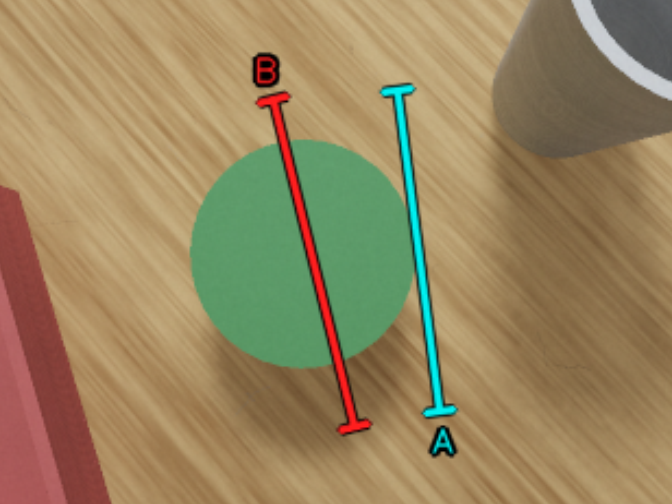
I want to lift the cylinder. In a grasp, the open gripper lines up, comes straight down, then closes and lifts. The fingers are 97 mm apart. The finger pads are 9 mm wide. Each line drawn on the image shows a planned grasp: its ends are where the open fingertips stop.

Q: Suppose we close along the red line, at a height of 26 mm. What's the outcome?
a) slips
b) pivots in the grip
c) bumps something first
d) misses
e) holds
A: e
